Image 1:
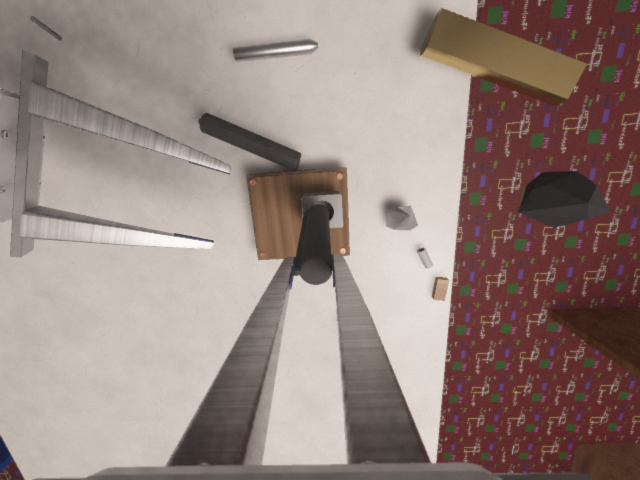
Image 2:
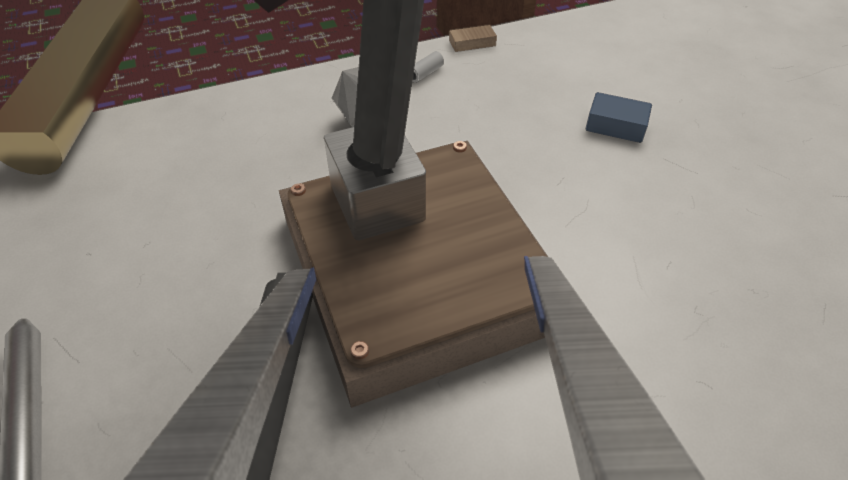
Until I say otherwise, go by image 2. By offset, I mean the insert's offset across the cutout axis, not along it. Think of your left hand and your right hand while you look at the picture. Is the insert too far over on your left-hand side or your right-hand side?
It's too far over on the right-hand side.
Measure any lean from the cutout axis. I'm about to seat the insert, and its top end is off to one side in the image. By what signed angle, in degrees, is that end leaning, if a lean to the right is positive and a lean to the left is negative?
8°
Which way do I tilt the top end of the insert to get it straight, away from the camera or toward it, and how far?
Toward the camera, 3 degrees
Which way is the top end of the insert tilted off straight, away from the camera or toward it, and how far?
Away from the camera, 3 degrees
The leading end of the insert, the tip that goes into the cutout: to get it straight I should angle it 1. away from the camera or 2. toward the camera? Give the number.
1
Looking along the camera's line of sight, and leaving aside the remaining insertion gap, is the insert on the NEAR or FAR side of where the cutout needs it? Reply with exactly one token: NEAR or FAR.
NEAR
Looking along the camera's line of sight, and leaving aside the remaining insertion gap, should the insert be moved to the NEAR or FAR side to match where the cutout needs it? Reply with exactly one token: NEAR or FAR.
FAR
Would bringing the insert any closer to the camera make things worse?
Yes
